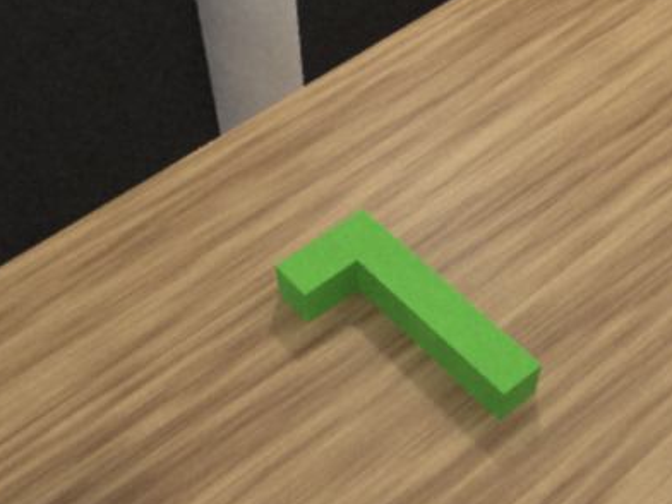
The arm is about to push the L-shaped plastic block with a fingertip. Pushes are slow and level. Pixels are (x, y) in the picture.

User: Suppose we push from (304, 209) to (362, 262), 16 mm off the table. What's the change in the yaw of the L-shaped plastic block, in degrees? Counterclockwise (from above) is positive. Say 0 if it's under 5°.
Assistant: 0
